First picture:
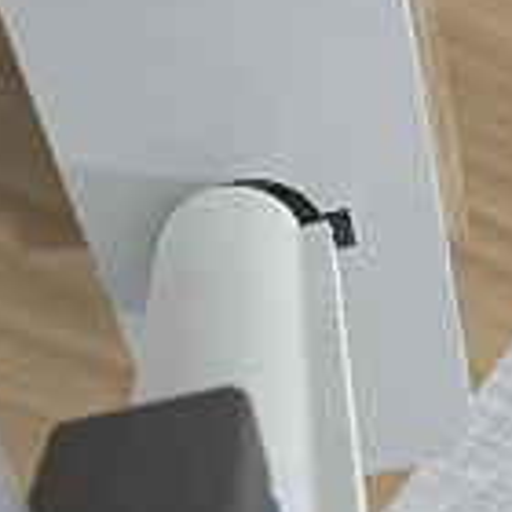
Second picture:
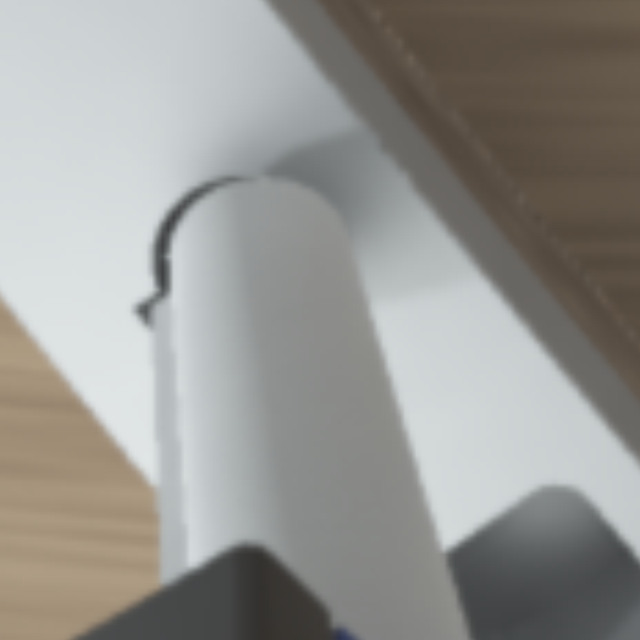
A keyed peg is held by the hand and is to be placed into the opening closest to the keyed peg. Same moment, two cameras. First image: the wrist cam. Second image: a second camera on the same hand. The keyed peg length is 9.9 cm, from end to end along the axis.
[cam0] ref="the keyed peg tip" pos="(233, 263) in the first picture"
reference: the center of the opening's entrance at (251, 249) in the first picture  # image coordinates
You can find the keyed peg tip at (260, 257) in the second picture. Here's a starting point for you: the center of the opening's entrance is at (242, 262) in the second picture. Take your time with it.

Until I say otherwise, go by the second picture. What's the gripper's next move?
Swing the keyed peg's rear end 7 deg left and 13 deg toward the top of the picture, pivoting on its tip. Move the keyed peg 2 mm left and 1 mm toward the bottom of the picture. Then slide it straight in.
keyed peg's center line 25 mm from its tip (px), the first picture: (229, 352)
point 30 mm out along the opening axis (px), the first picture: (258, 421)
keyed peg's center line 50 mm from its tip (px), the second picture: (311, 542)
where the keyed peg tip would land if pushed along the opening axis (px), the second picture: (261, 252)
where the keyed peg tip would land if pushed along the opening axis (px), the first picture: (232, 251)

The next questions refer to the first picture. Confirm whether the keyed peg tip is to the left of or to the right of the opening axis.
left
